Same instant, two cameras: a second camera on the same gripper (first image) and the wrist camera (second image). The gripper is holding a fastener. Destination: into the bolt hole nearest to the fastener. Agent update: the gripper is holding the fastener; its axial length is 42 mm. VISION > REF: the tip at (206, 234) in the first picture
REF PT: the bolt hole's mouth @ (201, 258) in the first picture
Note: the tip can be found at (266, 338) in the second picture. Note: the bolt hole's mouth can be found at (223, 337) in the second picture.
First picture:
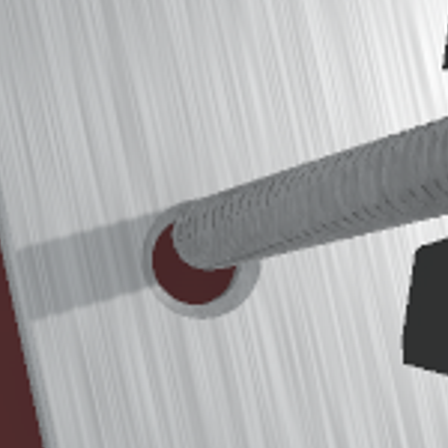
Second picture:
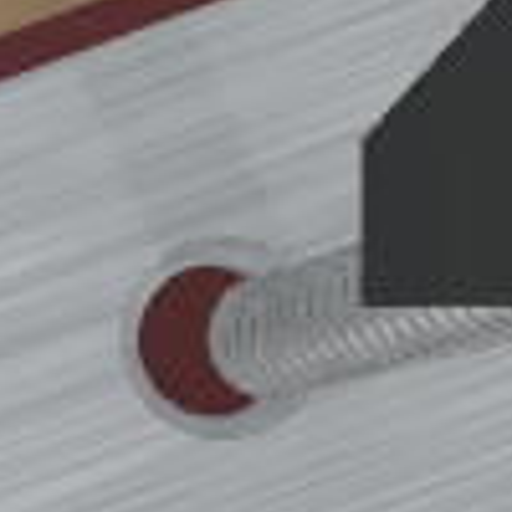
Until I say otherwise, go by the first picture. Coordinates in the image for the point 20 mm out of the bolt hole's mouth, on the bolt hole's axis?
(355, 219)

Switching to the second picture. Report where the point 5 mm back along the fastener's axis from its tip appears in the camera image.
(325, 321)

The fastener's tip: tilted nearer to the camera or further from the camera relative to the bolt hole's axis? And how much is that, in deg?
0°

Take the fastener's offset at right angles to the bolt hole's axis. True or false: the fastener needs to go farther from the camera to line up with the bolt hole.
False

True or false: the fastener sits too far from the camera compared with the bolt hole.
True

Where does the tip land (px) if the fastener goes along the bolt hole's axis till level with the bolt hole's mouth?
(265, 338)

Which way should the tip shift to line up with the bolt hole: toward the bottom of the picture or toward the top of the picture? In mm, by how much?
up, 1 mm

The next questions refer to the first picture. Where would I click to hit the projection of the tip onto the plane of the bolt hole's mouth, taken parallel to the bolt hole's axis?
(205, 234)

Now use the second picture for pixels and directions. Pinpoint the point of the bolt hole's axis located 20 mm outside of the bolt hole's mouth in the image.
(482, 259)

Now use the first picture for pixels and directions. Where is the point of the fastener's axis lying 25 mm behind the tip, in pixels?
(410, 176)

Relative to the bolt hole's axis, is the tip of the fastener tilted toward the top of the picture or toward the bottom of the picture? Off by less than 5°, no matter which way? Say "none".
none
